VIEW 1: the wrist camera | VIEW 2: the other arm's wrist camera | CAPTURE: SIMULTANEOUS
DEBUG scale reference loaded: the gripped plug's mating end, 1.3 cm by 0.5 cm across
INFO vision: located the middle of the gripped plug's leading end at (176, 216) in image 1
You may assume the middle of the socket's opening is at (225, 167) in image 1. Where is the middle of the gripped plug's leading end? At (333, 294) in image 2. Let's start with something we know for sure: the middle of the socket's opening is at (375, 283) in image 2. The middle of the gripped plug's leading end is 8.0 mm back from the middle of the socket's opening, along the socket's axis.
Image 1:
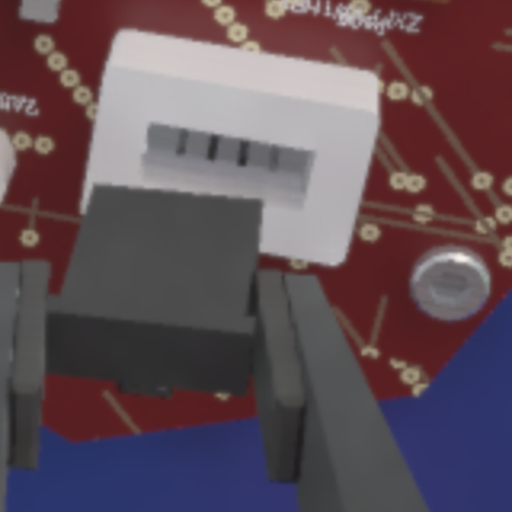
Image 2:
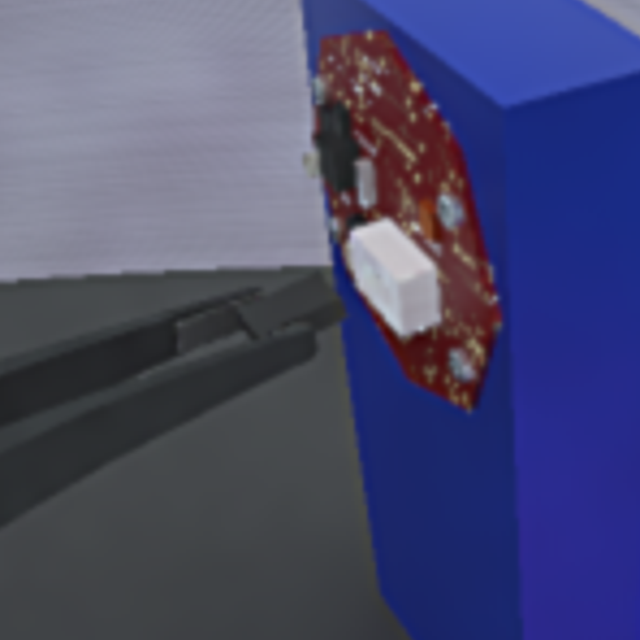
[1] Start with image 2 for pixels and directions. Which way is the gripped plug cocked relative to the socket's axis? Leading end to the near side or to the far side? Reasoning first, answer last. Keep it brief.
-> If it were straight, the gripped plug would be seen about 74° from end-on
It's seen about 79° from end-on
Its rear end leans 79 - 74 = 5° to the far side, so its leading end points to the near side
Final answer: near side

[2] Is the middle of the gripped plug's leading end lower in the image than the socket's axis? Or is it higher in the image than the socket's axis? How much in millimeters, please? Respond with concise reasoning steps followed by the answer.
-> Leading end at (333, 294), socket at (375, 283)
Gap along the axis ≈ 8.0 mm
Pushed straight in, it lands at (369, 280)
Its miss has a component of 4.2 px toward the top of the picture
Scale that way ≈ 5.01 px/mm
Offset = 4.2 / 5.01 = 0.8 mm
Final answer: higher, 0.8 mm

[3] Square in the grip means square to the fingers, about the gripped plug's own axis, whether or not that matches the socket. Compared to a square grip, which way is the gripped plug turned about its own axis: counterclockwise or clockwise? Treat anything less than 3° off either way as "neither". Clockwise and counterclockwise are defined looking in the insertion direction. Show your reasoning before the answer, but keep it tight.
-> Across its leading end, its midline runs from (329, 283) to (336, 304)
Square in the fingers, that would run from (330, 283) to (336, 304)
So it's rolled about 1° counterclockwise
Final answer: neither

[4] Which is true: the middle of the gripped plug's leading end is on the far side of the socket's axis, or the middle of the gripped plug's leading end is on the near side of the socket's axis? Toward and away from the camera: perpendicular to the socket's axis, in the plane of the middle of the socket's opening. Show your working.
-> Image 2: leading end at (333, 294), socket at (375, 283)
Image 1: leading end at (176, 216), socket at (225, 167)
Let g be the gap along the axis, d the offset away from image 2's camera, and s the offset downward in image 2
s ≈ -0.8 mm
In image 2 it looks 8.6 mm out along the axis: 0.95 g + 0.3 d = 8.6
In image 1 it looks -3.2 mm across the axis (right is positive): -0.84 d + 0.55 s = -3.2
Solving: g = 8.0 mm, d = 3.3 mm
Final answer: far side

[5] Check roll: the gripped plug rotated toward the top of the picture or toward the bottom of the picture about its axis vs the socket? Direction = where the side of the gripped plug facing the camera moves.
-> up
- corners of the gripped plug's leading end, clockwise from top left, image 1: (94, 181), (264, 197), (259, 252), (92, 235)
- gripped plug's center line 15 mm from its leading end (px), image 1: (151, 328)
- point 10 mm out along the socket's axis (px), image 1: (217, 221)
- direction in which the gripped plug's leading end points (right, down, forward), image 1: [0.23, -0.58, 0.78]
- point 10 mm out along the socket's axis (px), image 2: (329, 299)
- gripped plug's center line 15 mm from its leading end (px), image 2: (264, 326)
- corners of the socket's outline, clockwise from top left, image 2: (360, 256), (389, 288), (391, 310), (363, 278)
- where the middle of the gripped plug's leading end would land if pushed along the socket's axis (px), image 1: (184, 173)

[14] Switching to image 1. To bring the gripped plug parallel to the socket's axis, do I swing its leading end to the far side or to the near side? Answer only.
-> far side

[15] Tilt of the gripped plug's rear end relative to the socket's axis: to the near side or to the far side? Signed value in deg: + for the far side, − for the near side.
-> 7

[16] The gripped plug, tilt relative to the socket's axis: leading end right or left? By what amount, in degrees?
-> right, 1°
